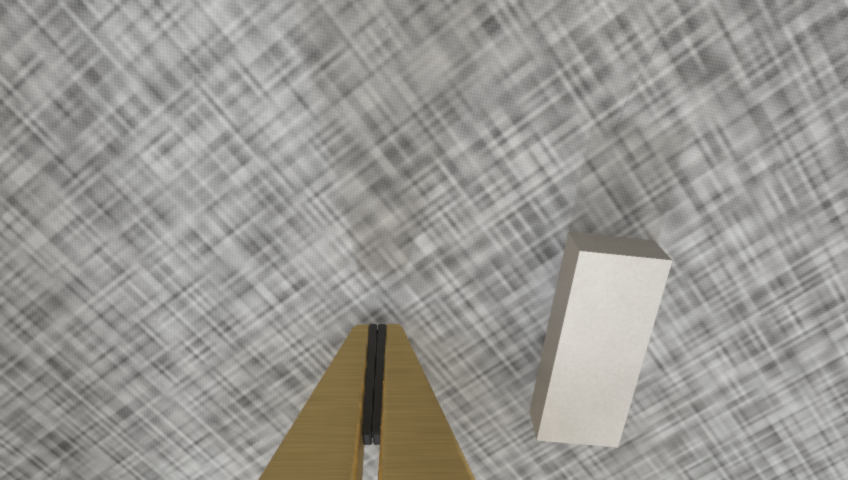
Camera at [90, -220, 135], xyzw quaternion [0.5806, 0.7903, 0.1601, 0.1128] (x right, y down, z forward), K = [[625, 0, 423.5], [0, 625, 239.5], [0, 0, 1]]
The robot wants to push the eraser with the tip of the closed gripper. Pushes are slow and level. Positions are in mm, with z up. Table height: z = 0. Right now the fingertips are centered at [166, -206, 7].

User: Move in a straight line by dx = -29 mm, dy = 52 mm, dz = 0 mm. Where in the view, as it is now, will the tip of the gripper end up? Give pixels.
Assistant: [630, 283]

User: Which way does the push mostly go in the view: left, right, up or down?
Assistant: right

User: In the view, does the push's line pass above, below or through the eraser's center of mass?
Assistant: Above it

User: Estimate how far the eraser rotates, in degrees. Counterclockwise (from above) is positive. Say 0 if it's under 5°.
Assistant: -40
